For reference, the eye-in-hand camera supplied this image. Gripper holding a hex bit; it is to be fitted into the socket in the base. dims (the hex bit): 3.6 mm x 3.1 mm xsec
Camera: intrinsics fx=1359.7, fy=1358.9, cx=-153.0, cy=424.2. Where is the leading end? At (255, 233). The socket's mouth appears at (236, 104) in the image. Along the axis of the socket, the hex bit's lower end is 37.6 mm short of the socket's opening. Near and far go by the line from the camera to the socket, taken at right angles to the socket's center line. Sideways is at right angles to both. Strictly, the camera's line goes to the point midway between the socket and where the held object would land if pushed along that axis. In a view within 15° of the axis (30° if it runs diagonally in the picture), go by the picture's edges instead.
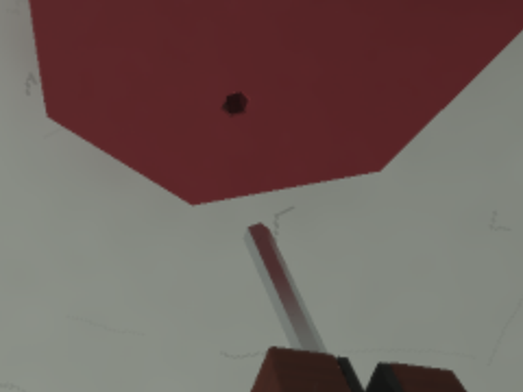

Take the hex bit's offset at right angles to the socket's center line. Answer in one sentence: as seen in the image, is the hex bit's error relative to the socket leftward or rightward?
Its error is leftward.

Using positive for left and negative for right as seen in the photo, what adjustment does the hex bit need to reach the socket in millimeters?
-4 mm

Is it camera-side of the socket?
Yes.

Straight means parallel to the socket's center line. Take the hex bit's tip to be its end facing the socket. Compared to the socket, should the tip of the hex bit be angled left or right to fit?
Right.

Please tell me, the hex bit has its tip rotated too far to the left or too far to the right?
Too far to the left.

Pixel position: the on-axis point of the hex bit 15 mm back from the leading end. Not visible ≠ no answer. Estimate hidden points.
(285, 298)

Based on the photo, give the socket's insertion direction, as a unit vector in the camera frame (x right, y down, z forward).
[0.02, -0.65, 0.76]

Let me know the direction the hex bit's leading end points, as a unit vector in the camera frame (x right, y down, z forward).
[-0.02, -0.65, 0.76]

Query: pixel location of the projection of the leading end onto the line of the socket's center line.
(292, 235)

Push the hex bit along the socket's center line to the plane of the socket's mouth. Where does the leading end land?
(204, 101)

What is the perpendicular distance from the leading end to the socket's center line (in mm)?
5
